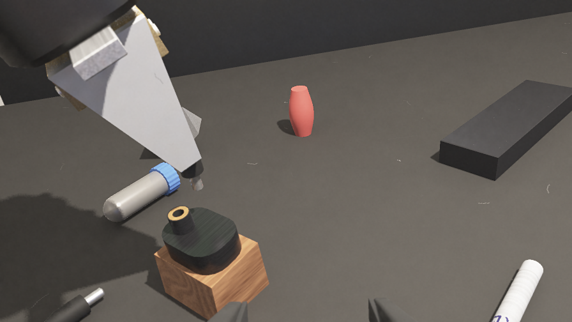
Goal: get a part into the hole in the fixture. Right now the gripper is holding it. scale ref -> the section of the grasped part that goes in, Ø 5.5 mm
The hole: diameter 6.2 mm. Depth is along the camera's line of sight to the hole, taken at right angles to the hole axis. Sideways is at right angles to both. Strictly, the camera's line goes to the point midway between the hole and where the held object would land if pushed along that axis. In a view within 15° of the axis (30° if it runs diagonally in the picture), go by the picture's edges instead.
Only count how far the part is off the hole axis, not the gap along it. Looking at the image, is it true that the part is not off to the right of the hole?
No
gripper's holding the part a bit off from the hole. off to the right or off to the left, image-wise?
to the right
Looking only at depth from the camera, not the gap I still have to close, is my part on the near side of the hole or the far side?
It's on the far side.
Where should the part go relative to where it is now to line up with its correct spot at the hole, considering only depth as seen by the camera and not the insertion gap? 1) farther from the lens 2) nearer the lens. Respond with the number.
2
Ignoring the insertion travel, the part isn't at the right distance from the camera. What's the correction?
Bring it closer to the camera.
